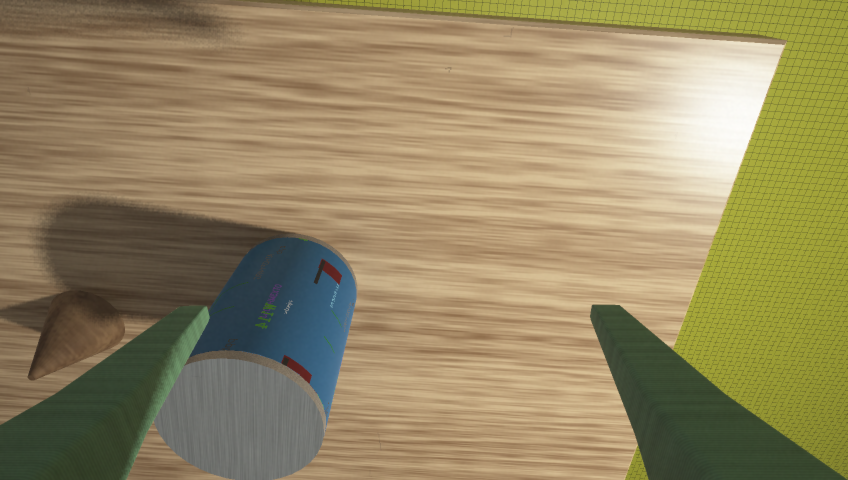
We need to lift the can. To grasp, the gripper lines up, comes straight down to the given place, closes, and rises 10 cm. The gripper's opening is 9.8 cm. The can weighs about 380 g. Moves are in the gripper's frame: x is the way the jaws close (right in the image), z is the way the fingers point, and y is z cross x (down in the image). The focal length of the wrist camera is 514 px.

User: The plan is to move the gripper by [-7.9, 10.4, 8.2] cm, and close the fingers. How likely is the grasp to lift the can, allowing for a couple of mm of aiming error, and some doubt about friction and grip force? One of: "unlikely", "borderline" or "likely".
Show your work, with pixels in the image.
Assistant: Open fingertips: [159, 385] and [355, 386]
Their height above the table: 7.9 cm
Way in: clear.
The fingers overlap it by 3.1 cm from their tips.
Width at the pads: 7.3 cm
Once gripped, the pads press on it about 5° from head-on.
Weight: about 380 g
Center of mass: [273, 343], 0.8 cm horizontally from the middle of where it's gripped
The pads can hold that.
Answer: likely
